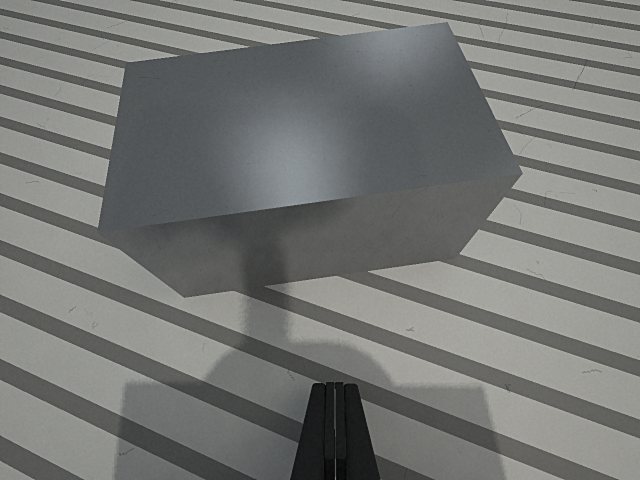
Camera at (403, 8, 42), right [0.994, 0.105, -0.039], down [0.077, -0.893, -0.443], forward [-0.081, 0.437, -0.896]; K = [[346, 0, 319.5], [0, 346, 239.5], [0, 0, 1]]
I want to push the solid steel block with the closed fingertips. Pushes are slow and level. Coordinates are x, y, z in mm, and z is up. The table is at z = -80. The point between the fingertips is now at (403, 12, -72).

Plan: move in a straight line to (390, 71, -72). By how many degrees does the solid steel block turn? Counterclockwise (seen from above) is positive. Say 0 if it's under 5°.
0

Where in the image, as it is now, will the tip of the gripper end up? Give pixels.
(314, 220)

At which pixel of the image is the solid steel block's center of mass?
(306, 169)

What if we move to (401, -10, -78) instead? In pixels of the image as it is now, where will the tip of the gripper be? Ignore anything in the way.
(320, 477)
